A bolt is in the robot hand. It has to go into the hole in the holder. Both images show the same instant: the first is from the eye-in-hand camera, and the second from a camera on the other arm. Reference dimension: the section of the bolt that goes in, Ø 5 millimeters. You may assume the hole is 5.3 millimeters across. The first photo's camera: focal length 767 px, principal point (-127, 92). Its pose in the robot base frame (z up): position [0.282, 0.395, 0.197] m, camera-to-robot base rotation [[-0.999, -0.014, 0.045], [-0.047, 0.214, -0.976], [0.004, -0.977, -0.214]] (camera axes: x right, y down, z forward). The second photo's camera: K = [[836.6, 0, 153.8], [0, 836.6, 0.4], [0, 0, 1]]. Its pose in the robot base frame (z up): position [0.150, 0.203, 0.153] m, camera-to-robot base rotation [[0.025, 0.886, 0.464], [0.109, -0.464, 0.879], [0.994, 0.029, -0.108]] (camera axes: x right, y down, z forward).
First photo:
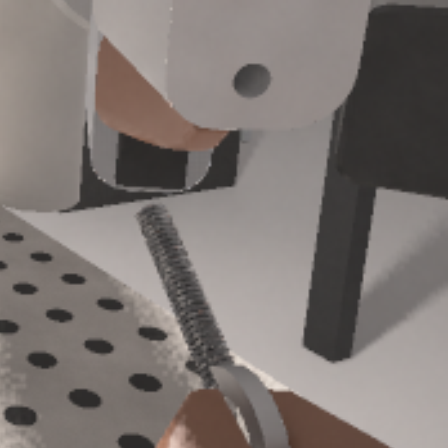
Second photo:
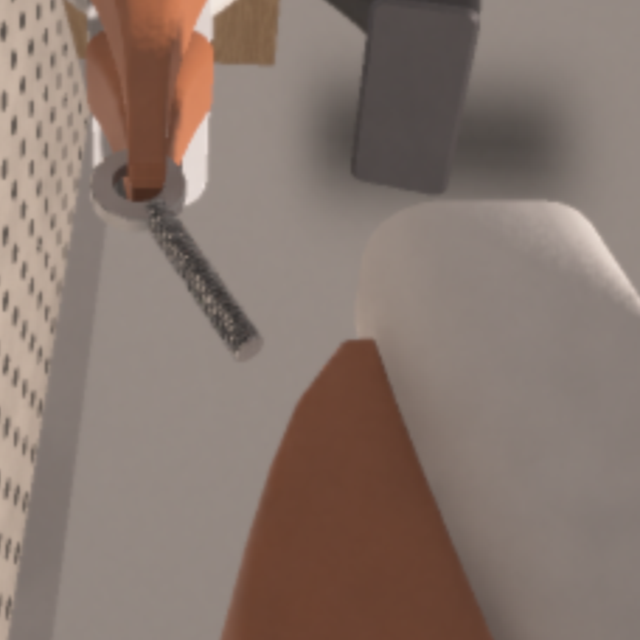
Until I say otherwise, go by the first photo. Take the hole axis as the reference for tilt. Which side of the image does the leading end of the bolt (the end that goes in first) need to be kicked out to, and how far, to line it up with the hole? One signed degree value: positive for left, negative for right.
-8.4°
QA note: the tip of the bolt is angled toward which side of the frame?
Left
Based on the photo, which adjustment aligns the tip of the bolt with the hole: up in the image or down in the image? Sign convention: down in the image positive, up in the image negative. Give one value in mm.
-20.8
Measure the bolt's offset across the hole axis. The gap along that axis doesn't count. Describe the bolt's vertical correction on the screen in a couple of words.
Move it up
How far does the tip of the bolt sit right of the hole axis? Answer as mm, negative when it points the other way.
-12.4
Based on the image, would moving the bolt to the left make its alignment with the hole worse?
Yes
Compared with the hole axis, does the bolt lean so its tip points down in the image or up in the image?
Up
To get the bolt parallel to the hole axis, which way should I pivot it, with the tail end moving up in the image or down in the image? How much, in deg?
Up, 28.5°
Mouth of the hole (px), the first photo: (252, 80)
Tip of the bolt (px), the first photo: (151, 211)
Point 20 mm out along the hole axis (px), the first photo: (322, 131)
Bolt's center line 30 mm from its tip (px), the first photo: (234, 409)
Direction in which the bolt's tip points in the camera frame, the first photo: [-0.10, -0.73, 0.67]
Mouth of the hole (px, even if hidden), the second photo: (417, 288)
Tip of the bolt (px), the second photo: (250, 350)
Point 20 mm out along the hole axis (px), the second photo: (379, 185)
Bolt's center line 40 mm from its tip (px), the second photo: (118, 158)
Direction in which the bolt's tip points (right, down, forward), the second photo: [0.48, 0.52, -0.71]
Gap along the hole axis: 1.3 mm
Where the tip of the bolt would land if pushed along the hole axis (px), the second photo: (251, 358)
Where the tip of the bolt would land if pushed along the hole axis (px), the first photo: (148, 208)
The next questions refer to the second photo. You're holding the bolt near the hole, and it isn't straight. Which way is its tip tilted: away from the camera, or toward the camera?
away
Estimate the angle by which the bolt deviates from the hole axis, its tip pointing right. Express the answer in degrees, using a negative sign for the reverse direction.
25.5
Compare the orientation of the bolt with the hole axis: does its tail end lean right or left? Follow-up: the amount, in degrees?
Left, 25.5°
